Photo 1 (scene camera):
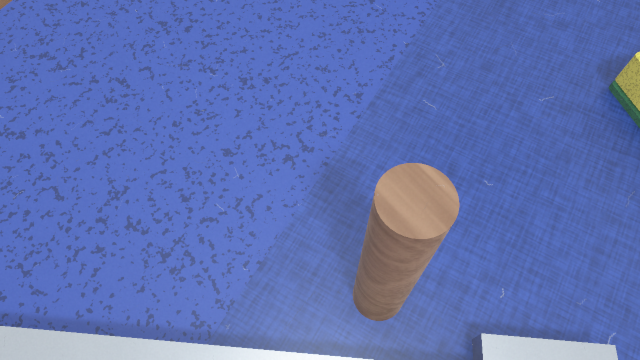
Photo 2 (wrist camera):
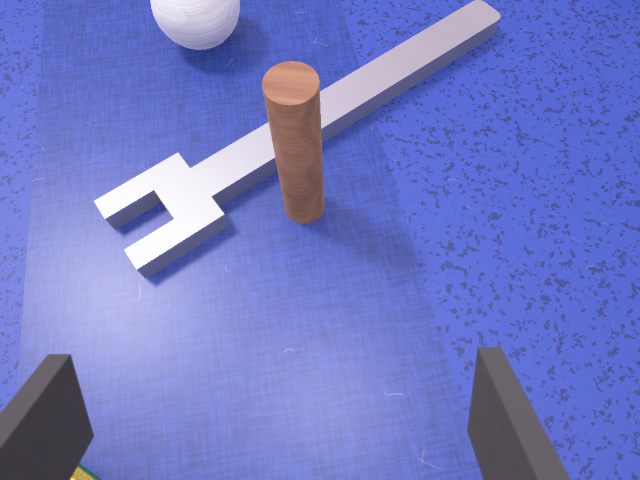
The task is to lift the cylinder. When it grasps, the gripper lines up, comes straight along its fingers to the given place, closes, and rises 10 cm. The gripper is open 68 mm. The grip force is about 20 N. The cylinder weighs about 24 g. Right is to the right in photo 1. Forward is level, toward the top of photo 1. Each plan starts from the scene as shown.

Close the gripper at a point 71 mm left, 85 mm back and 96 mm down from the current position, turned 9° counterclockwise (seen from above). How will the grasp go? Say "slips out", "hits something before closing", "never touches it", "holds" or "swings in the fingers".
slips out

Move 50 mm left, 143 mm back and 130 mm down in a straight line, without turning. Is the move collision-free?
No

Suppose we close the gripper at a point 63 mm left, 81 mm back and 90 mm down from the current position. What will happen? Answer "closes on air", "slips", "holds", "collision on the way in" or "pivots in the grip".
closes on air

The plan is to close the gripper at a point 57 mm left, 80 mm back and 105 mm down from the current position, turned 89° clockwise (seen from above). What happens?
A finger hits the cylinder on the way in.

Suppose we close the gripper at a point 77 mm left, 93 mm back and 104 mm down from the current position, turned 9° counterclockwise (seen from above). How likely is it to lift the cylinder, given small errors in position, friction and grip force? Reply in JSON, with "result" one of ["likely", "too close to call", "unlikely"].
{"result": "likely"}

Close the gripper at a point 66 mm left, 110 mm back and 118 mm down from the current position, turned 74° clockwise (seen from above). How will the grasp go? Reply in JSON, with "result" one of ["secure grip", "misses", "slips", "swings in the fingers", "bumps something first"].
{"result": "misses"}

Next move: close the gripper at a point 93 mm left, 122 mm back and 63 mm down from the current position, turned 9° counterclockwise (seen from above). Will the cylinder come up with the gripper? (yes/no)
no

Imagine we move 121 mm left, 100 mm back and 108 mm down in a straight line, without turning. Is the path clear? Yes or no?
No

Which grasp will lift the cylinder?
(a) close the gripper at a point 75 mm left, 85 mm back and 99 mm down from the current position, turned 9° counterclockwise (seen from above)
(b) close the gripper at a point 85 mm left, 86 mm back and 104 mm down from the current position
(b)

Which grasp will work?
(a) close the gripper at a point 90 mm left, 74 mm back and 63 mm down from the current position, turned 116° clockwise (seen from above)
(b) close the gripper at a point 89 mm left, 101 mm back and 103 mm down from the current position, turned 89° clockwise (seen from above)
(b)
